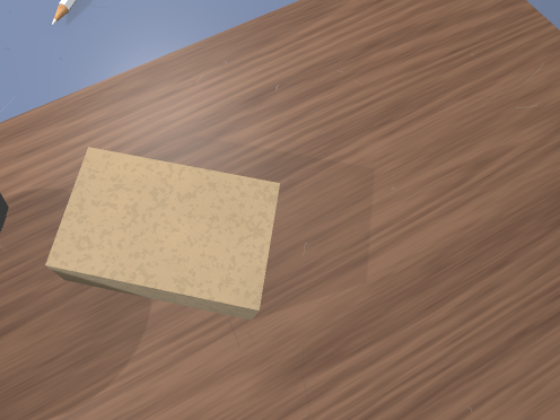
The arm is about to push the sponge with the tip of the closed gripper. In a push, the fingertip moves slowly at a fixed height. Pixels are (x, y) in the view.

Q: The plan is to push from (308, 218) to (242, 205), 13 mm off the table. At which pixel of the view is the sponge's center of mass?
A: (169, 232)

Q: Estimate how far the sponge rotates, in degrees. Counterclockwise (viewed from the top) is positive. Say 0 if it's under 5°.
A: 8
